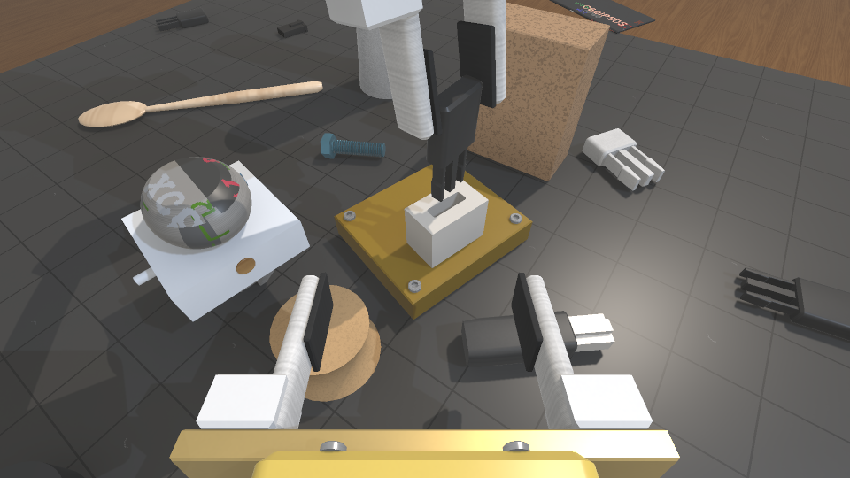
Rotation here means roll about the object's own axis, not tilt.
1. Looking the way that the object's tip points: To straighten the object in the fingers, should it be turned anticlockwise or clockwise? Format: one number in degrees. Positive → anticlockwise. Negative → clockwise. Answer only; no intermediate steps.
-13.5
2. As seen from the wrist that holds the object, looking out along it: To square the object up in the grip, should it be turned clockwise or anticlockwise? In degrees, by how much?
clockwise, 13.5°
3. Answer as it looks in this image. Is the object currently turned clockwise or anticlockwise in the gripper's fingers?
anticlockwise
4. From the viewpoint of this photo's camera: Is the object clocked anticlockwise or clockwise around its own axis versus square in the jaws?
anticlockwise
